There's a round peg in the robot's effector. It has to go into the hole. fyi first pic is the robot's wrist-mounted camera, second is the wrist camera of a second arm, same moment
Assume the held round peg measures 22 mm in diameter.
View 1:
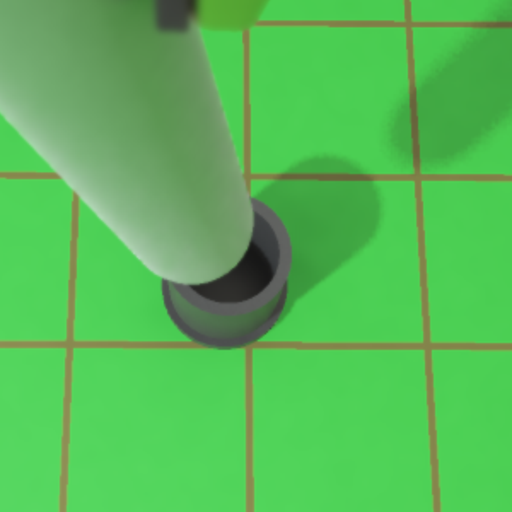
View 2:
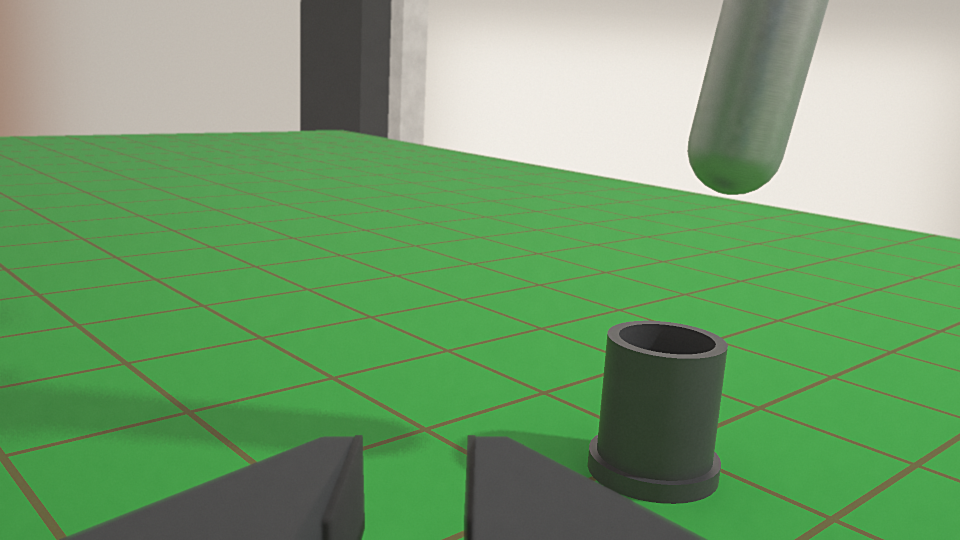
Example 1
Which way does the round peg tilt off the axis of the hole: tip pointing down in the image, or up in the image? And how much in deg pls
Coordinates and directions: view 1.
up, 2 deg

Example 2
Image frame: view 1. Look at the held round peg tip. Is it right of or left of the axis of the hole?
left

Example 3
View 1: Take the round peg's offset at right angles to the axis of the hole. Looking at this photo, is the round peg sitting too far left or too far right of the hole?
It's sitting too far left.

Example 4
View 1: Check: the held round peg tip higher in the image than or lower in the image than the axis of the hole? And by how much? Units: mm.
lower, 7 mm
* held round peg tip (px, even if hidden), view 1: (199, 236)
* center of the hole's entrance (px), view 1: (228, 252)
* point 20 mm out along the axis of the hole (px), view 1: (231, 227)
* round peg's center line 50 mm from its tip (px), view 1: (144, 141)
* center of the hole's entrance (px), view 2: (666, 338)
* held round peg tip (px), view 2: (723, 192)
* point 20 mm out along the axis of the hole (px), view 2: (675, 260)
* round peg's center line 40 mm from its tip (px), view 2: (769, 20)
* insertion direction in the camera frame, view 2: [-0.05, 0.97, 0.24]
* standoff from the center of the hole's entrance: 37 mm
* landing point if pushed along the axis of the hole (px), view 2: (705, 340)
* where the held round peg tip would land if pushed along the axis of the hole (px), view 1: (199, 282)
